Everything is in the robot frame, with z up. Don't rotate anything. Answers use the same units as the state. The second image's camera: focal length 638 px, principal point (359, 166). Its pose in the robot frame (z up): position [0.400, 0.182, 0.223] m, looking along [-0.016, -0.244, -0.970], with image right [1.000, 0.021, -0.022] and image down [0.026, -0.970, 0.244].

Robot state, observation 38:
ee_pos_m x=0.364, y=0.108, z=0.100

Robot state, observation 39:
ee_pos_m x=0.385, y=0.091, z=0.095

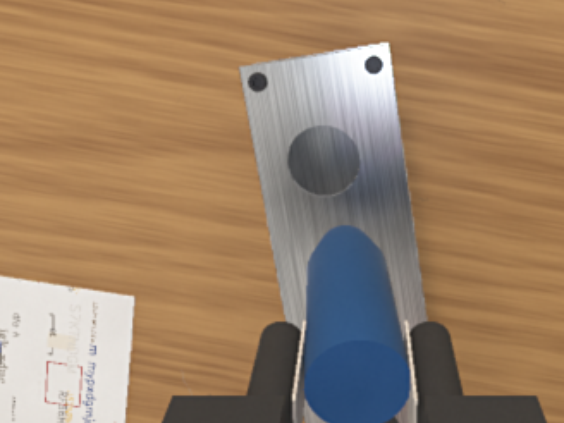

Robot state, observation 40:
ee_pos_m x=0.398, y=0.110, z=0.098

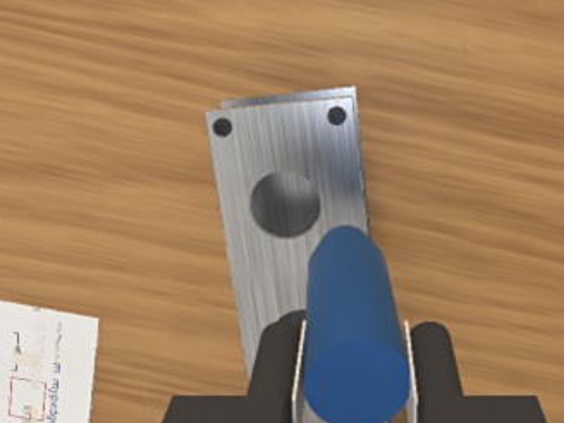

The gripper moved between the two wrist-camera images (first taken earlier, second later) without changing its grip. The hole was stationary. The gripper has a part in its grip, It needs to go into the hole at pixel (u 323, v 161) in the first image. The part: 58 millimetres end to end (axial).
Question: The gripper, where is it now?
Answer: x=0.398, y=0.110, z=0.098

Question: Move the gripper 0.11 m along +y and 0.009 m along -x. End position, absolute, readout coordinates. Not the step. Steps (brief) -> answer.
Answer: Now at x=0.398, y=0.110, z=0.098
Move by x=-0.009, y=0.110, z=0.000
x: 0.398 - 0.009 = 0.389
y: 0.110 + 0.110 = 0.220
z: 0.098 + 0.000 = 0.098
=> x=0.389, y=0.220, z=0.098

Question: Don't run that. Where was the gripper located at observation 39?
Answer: x=0.385, y=0.091, z=0.095
